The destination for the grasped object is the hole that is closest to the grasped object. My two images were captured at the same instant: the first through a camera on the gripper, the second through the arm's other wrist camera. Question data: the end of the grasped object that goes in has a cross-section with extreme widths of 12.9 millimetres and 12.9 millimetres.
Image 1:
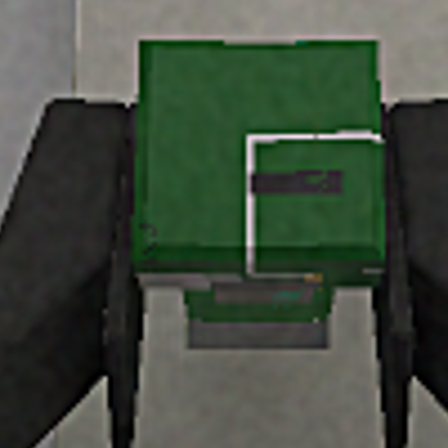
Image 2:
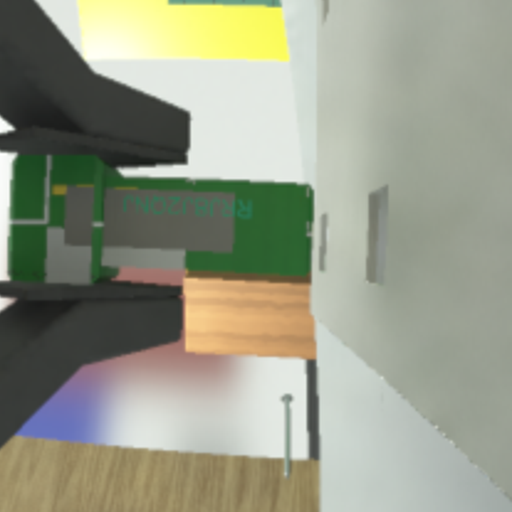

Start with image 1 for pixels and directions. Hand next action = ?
It's lined up and straight, so slide it straight in.
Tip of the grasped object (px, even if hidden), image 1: (258, 261)
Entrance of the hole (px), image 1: (257, 284)
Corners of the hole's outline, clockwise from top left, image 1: (186, 220), (327, 220), (330, 348), (184, 348)
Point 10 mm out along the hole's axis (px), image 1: (257, 265)
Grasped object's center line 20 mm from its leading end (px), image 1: (258, 215)
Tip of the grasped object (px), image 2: (309, 231)
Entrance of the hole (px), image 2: (376, 236)
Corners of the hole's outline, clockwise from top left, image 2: (369, 193), (388, 184), (384, 287), (365, 282)
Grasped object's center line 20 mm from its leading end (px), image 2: (173, 224)
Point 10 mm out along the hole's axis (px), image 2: (310, 232)
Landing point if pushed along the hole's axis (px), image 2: (376, 235)
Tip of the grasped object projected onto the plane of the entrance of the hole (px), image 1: (258, 281)

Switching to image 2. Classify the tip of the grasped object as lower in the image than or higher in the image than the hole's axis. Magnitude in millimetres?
0.1 mm higher
